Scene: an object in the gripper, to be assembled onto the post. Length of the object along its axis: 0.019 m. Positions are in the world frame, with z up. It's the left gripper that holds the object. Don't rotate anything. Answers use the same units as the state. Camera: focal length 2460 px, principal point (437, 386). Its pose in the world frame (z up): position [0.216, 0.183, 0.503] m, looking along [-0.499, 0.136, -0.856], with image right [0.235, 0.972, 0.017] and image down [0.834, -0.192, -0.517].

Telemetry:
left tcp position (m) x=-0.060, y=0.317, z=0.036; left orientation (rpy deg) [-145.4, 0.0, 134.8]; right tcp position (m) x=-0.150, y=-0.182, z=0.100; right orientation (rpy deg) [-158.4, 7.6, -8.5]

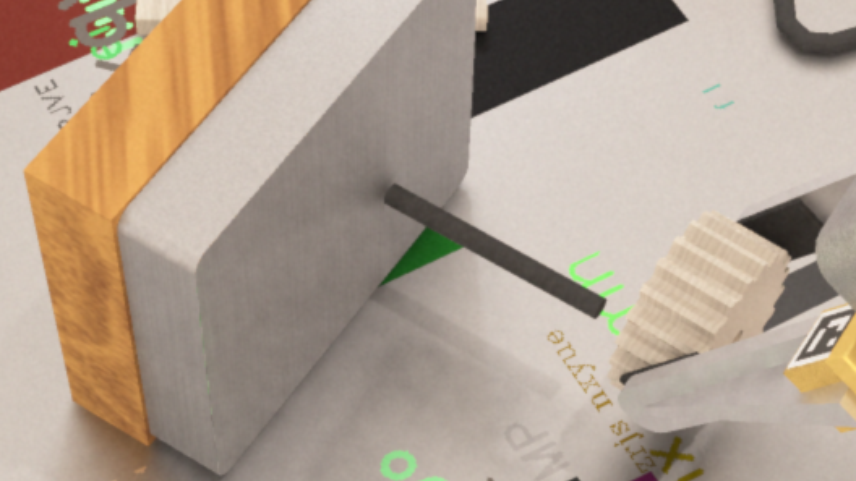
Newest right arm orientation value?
[-158.4, 7.6, -8.5]
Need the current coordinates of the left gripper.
x=-0.060, y=0.317, z=0.036
